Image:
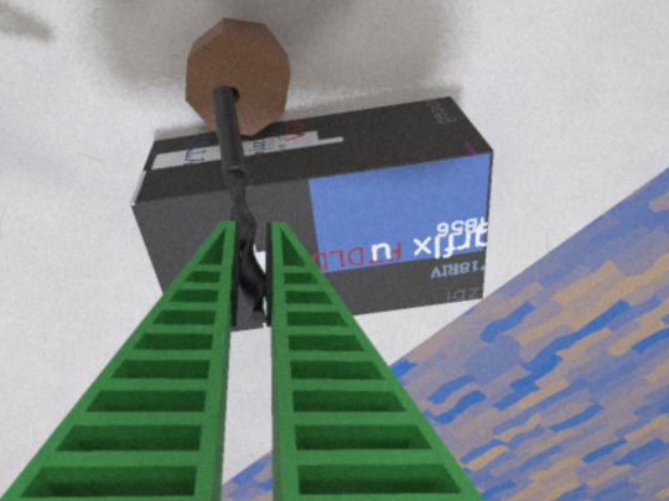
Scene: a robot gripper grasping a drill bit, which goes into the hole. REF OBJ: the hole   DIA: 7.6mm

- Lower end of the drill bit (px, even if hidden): (222,92)
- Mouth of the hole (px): (230,95)
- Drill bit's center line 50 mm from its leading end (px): (239,200)
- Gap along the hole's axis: 26 mm
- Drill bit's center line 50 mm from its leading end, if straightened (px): (210,158)
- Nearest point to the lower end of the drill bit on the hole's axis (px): (227,122)
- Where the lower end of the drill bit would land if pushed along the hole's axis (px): (226,68)

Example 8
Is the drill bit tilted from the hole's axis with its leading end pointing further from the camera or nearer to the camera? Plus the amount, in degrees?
Nearer, 16°

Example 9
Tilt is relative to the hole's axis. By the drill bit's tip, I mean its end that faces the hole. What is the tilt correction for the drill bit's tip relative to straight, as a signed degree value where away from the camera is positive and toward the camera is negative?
+16°

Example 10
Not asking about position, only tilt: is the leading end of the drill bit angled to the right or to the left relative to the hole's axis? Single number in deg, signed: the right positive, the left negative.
-12

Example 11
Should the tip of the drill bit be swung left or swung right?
It should be swung right.

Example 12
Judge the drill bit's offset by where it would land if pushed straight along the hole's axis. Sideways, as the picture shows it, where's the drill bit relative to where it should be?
Too far left

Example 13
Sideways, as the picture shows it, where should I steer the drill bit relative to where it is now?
Further right

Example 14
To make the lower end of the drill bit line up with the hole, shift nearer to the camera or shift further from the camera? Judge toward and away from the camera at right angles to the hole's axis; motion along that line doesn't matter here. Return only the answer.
Further

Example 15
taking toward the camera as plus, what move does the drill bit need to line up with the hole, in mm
-11 mm
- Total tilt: 20°
